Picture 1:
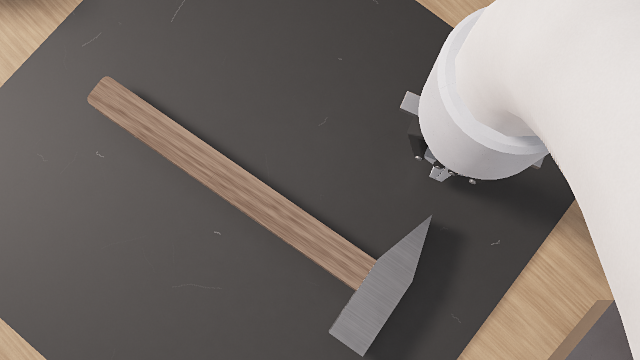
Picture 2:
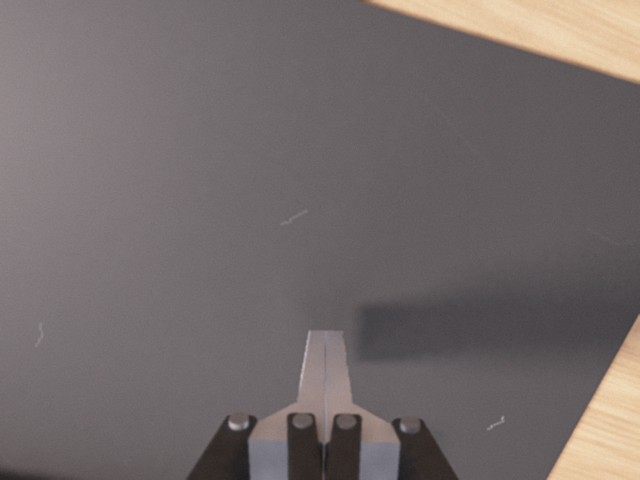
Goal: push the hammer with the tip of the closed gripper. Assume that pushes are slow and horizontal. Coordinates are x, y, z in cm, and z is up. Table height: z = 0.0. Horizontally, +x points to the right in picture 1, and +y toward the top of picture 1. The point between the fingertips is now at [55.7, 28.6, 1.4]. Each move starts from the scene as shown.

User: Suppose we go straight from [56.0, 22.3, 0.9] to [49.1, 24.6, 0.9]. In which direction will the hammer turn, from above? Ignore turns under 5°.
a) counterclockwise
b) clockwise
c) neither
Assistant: a

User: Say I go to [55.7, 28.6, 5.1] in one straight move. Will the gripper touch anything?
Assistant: No.

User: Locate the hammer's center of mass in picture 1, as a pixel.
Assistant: [359, 276]

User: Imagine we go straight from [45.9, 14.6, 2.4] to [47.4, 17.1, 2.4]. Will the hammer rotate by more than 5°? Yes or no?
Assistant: No

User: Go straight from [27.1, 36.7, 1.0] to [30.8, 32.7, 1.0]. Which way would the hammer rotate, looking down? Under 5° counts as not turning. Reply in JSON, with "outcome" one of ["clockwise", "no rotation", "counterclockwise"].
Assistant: {"outcome": "no rotation"}

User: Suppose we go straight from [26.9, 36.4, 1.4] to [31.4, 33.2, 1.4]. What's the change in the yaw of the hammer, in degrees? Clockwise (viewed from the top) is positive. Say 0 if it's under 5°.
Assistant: 0

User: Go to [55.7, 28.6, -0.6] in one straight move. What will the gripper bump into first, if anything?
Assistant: The table

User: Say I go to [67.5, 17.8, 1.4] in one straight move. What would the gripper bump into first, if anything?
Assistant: The steel bar
